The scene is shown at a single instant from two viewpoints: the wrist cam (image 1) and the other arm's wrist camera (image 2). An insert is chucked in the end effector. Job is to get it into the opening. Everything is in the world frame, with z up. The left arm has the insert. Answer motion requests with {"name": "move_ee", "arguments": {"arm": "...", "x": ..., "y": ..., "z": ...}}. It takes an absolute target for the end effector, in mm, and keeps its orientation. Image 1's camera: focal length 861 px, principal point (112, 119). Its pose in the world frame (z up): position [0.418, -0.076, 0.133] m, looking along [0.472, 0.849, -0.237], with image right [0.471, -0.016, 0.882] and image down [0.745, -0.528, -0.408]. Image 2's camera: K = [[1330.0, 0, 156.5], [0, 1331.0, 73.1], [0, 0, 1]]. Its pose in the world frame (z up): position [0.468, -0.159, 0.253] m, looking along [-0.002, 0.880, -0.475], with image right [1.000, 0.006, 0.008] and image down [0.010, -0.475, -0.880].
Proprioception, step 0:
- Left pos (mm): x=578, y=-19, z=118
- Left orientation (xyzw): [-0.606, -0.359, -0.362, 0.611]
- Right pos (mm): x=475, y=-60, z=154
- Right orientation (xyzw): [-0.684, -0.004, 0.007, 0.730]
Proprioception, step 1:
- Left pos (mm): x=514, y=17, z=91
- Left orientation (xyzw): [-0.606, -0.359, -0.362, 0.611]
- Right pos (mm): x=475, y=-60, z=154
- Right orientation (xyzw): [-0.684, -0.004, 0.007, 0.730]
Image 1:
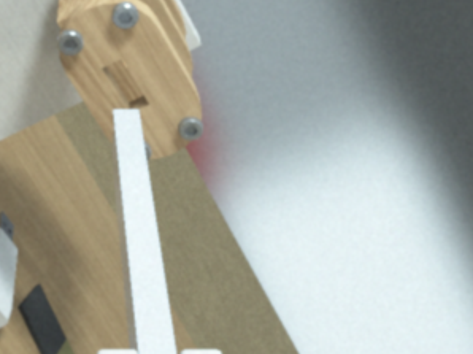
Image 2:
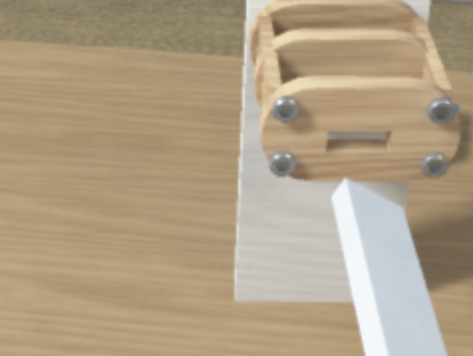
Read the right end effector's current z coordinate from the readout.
154 mm
